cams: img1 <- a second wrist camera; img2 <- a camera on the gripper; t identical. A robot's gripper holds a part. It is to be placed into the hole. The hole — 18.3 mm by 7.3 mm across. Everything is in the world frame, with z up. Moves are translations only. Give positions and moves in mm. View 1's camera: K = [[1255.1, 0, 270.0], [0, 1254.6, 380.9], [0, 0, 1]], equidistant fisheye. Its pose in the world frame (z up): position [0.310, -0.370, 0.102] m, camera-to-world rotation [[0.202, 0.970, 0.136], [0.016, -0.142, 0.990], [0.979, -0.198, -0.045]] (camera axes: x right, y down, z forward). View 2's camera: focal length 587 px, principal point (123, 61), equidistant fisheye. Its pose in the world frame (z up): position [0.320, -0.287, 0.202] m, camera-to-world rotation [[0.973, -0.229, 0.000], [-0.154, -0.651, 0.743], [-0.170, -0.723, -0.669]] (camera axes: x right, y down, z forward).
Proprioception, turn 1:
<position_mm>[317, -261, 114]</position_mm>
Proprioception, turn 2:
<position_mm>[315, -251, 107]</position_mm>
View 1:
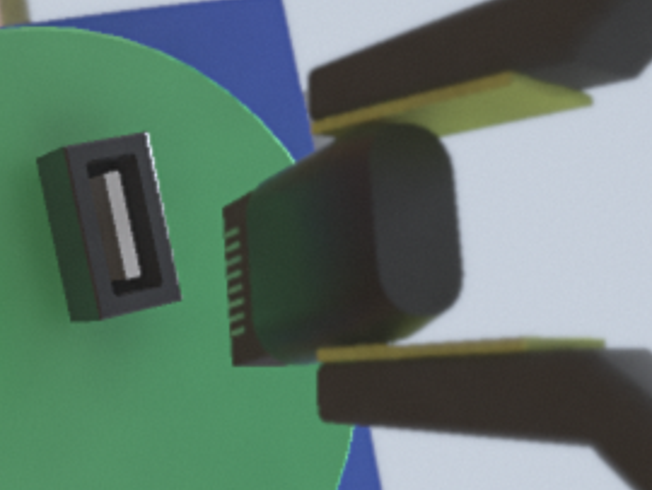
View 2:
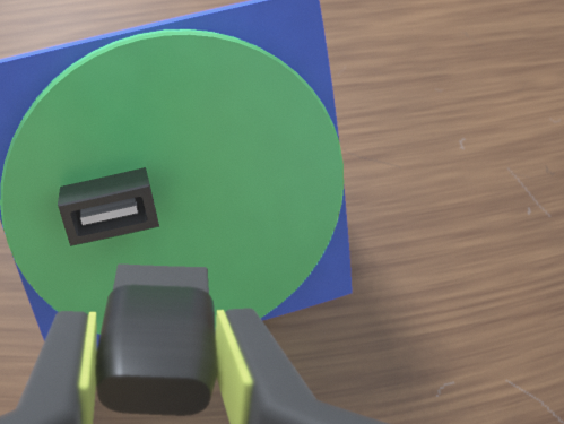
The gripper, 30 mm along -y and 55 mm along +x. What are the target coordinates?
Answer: [370, -281, 107]

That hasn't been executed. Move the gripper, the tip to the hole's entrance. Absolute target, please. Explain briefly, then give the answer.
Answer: Now at [315, -251, 107]
Move by [-10, 28, -16]
x: 315 - 10 = 305
y: -251 + 28 = -223
z: 107 - 16 = 91
Answer: [305, -223, 91]
